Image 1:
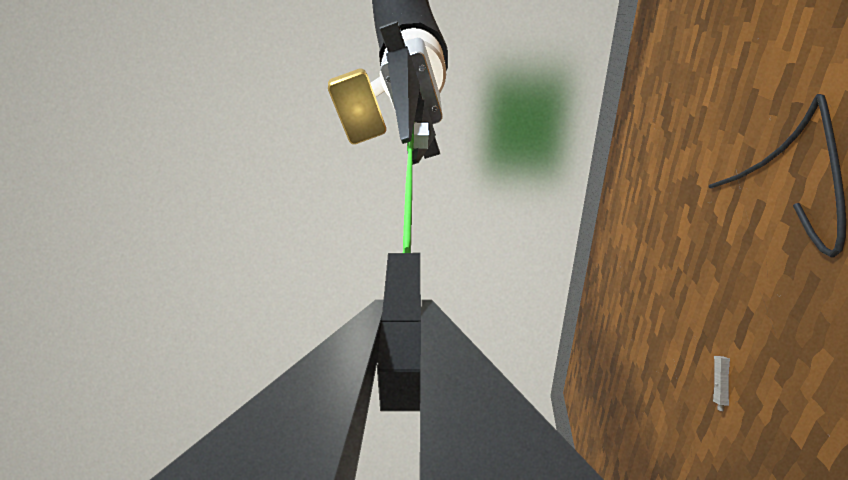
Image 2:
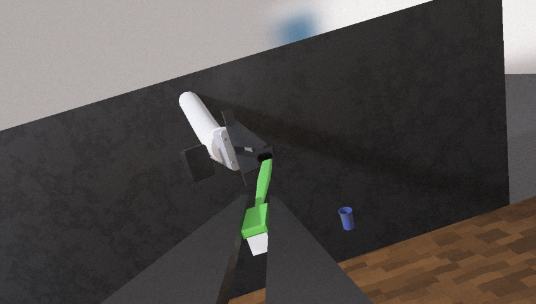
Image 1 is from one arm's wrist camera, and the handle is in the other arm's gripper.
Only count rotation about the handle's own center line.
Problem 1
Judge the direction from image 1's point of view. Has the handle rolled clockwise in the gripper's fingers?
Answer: Yes
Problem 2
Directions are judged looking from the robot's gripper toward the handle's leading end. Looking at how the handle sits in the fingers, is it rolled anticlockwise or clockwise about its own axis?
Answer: Anticlockwise
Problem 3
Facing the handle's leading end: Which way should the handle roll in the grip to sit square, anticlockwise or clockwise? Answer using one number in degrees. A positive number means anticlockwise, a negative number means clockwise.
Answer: 21
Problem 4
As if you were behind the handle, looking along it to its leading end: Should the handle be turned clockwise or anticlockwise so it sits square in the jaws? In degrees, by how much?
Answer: Clockwise, 21 degrees
